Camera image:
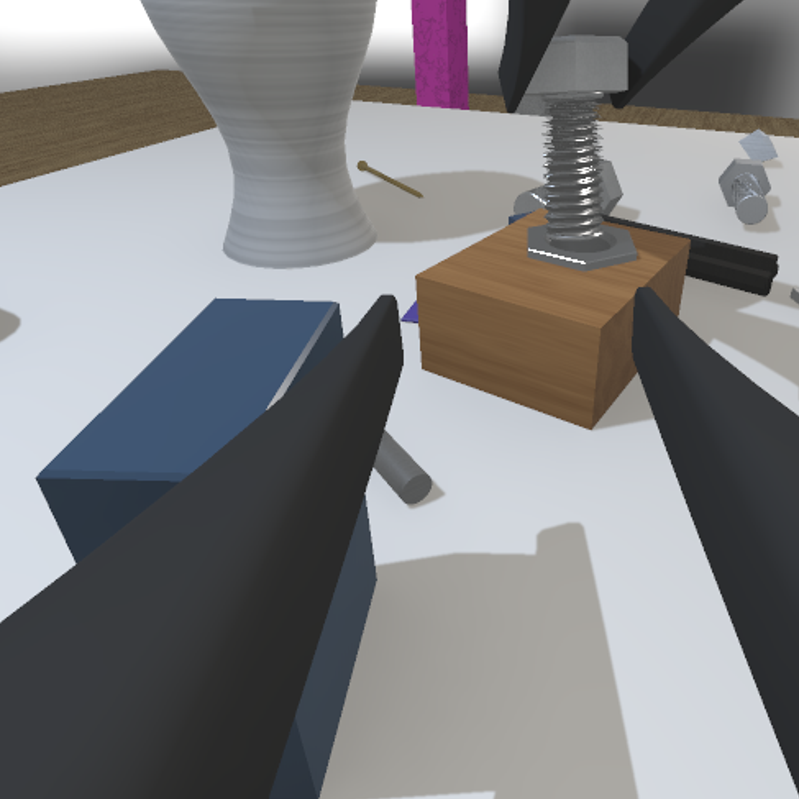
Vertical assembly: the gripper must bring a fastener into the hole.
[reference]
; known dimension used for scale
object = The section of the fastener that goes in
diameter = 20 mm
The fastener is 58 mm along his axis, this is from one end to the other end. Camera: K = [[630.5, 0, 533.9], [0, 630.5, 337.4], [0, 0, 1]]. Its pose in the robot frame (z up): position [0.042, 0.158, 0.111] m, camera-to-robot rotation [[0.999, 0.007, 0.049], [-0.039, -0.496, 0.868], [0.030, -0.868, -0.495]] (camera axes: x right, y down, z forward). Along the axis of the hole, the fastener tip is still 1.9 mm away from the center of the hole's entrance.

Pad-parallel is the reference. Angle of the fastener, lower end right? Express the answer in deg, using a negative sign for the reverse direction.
0
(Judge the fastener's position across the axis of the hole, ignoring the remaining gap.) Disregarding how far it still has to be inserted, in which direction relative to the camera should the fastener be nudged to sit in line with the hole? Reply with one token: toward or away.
away
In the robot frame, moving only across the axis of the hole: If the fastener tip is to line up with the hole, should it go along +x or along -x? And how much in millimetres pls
+x, 2 mm
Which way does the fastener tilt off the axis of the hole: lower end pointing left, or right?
Right
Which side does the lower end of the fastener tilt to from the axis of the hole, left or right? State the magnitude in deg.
Right, 5°
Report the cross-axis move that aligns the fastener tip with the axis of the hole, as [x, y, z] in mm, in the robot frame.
[2.4, 2.3, 0.0]
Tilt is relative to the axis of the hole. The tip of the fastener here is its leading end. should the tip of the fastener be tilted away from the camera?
yes
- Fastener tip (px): (574, 235)
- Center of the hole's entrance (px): (580, 238)
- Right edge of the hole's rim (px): (610, 240)
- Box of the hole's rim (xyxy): [550, 228, 610, 250]
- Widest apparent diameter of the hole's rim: 61 px
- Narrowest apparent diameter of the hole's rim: 22 px
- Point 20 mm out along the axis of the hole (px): (584, 179)
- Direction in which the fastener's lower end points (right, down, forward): [0.04, 0.94, 0.33]
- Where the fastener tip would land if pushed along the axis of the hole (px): (573, 241)
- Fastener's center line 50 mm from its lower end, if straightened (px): (584, 72)
